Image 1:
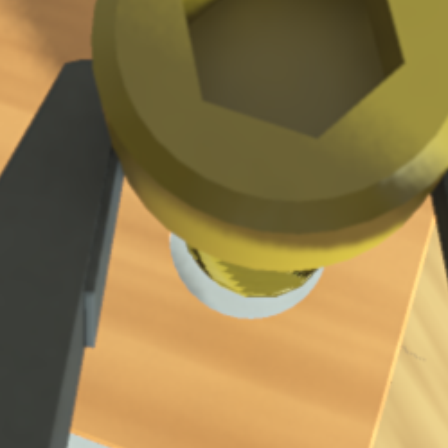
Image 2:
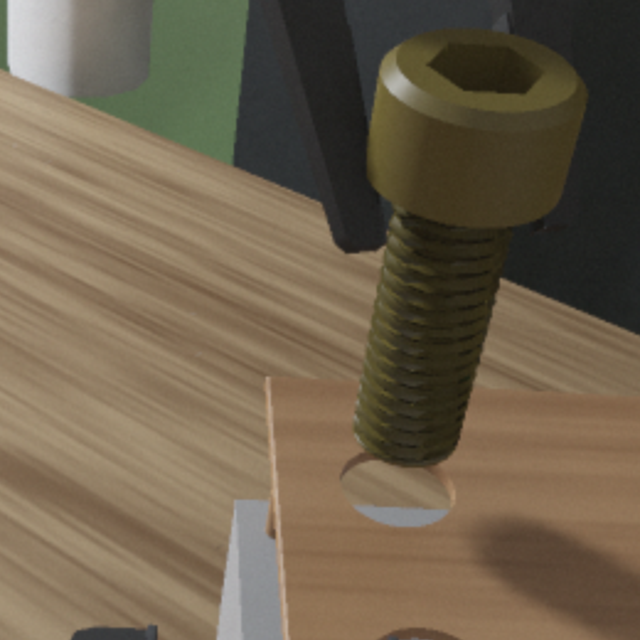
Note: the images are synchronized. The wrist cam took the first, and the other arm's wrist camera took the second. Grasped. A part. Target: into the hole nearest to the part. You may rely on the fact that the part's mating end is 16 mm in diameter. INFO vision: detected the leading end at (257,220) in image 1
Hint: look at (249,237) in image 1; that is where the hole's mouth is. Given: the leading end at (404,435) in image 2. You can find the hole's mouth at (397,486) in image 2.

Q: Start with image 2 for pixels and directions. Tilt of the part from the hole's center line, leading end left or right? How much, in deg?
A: 0.9 degrees right

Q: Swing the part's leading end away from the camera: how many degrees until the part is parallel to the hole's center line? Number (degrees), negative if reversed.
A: 0.9

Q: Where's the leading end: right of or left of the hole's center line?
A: left

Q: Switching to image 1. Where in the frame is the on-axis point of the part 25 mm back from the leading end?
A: (268,158)

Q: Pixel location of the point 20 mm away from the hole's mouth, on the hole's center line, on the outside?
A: (254,191)

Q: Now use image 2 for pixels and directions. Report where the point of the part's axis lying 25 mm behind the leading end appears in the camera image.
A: (436,292)

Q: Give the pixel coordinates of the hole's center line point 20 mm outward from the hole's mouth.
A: (423,383)

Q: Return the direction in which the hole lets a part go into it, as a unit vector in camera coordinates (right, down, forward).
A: [-0.06, 0.71, 0.70]

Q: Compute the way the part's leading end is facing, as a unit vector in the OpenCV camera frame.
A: [-0.05, 0.73, 0.68]

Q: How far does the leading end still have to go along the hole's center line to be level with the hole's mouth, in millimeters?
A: 10.0 mm

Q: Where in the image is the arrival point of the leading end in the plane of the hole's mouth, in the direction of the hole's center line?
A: (392,485)

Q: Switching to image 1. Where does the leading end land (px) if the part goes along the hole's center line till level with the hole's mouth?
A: (254,241)

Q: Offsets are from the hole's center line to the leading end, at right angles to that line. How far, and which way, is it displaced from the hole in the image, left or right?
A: 0.6 mm right

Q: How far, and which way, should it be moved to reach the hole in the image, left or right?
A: 0.6 mm left
